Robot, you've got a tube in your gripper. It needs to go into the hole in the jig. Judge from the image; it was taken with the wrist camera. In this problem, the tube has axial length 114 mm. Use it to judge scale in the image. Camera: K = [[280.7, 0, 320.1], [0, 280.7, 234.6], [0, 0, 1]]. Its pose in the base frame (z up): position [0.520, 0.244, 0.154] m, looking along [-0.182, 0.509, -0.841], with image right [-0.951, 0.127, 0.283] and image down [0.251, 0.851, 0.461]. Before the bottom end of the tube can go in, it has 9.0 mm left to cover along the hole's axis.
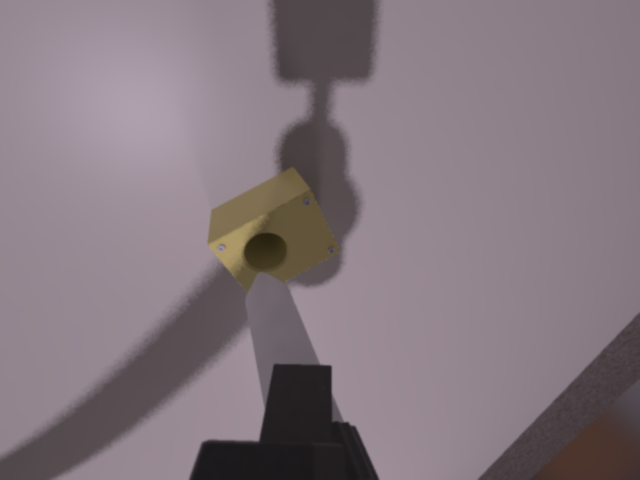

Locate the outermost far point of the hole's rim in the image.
(269, 270)

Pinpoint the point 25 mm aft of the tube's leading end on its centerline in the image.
(269, 302)

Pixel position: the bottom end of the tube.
(261, 276)

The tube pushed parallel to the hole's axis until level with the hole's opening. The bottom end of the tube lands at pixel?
(260, 267)

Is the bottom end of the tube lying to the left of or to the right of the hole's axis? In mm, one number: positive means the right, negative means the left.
-5

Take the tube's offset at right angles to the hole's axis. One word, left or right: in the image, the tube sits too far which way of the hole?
left

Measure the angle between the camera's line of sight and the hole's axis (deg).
32

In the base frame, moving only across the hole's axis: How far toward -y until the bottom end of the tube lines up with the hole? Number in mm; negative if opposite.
10

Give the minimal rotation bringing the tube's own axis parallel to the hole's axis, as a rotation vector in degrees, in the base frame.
[-1, 4, 0]

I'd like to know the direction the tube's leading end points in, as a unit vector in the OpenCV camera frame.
[-0.34, -0.43, 0.84]

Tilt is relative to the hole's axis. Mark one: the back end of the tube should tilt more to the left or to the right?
left

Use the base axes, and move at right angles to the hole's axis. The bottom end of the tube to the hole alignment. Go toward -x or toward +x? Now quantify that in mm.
6 mm -x

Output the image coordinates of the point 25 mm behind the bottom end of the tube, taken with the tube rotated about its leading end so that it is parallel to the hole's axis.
(266, 303)

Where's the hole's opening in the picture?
(266, 252)

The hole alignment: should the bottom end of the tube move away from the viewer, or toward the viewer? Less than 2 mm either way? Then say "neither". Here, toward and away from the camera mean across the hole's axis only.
Toward

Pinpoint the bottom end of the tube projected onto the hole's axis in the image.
(268, 260)

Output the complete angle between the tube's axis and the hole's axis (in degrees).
4

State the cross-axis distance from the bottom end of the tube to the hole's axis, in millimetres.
11
